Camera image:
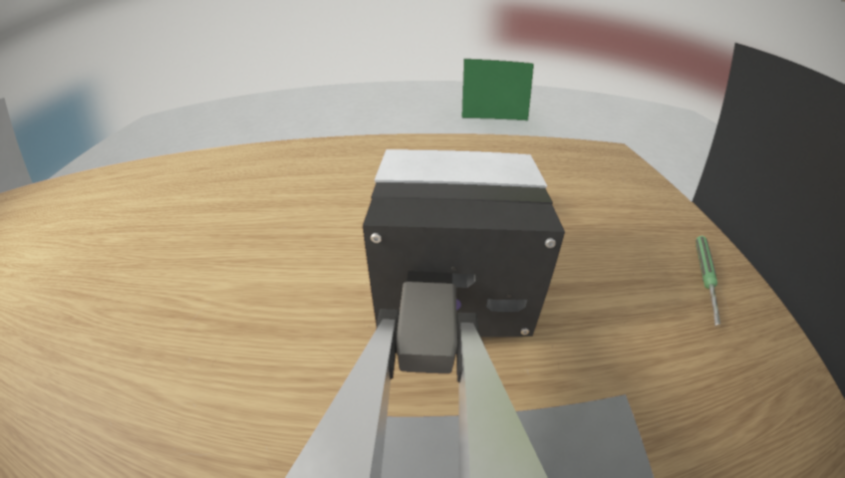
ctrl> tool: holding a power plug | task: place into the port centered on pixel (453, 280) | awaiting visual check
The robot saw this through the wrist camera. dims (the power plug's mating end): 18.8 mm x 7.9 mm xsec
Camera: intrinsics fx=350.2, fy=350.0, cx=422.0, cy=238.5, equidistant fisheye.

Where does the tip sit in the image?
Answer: [429, 278]

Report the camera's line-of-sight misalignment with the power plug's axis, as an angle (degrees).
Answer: 41

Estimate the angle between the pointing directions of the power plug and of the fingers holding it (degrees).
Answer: 0

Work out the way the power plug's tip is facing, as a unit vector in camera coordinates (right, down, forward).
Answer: [0.05, -0.57, 0.82]

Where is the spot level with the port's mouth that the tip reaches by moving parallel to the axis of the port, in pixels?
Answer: [429, 275]

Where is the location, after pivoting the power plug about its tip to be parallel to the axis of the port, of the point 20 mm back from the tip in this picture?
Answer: [427, 313]

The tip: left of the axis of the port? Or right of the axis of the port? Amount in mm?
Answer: 10.1 mm left

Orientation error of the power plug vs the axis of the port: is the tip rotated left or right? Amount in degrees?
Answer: 1 degree left

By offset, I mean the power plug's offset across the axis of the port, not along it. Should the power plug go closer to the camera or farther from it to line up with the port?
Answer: Farther

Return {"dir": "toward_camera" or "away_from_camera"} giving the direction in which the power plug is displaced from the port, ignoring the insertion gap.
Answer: {"dir": "toward_camera"}
